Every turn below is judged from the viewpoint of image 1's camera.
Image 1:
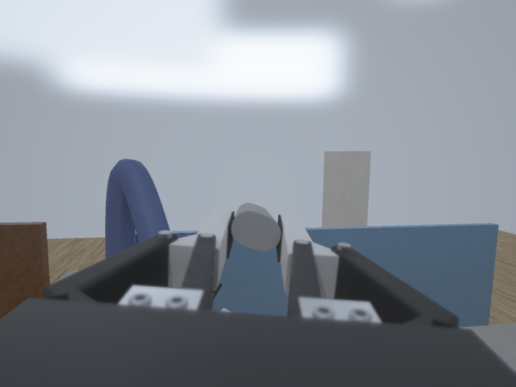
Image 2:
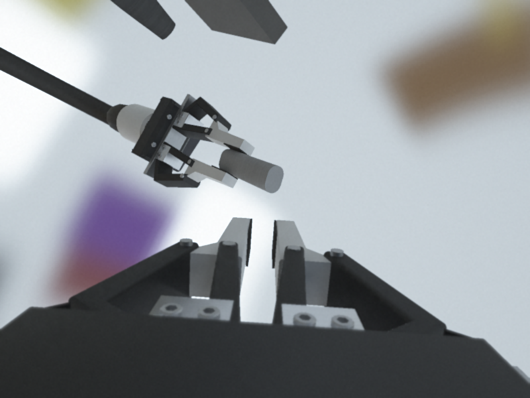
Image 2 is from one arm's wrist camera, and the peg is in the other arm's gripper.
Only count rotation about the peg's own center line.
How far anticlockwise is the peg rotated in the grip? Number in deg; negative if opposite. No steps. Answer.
-16
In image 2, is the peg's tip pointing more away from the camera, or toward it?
Toward
